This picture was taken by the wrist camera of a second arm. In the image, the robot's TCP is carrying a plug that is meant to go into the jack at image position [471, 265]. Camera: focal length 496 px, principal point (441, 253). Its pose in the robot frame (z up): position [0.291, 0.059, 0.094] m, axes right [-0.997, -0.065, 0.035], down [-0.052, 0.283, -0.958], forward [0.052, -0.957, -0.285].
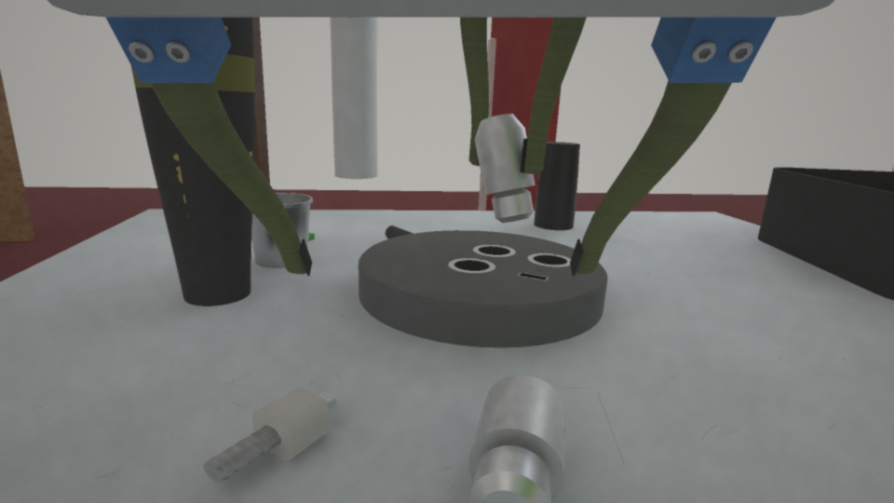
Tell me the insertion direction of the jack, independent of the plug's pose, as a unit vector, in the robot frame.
[0.00, 0.00, -1.00]
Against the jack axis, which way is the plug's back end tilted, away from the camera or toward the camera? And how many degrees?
away, 10°
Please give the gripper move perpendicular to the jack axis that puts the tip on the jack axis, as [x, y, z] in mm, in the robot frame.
[18.5, -13.6, 0.0]
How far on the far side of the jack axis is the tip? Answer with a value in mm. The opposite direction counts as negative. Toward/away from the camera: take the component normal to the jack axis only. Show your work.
Tip at (515, 220), jack at (471, 265)
Gap along the axis ≈ 26.9 mm
Pushed straight in, it lands at (510, 276)
Its miss has a component of 8.2 px toward the camera
Scale that way ≈ 0.65 px/mm
Offset = 8.2 / 0.65 = 12.6 mm
Answer: -12.6
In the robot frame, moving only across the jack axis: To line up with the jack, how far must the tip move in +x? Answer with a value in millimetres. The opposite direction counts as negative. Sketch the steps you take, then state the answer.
Move right ≈ -19.1 mm, along [-1.00, 0.05, 0.00]
Move away from the camera ≈ 12.7 mm, along [-0.05, -1.00, 0.00]
x: -19.1 × -1.0 + 12.7 × -0.05 = 18.5 mm
Answer: 18.5
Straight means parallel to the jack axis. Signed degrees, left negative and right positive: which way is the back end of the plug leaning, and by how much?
-14°
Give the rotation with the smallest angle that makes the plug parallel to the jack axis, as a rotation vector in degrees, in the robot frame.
[-10, -14, 0]
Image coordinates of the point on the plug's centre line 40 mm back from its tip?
(499, 132)
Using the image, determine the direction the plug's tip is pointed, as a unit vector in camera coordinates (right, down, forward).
[0.19, 0.98, 0.09]
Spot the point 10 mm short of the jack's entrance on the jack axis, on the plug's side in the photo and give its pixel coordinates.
(472, 246)
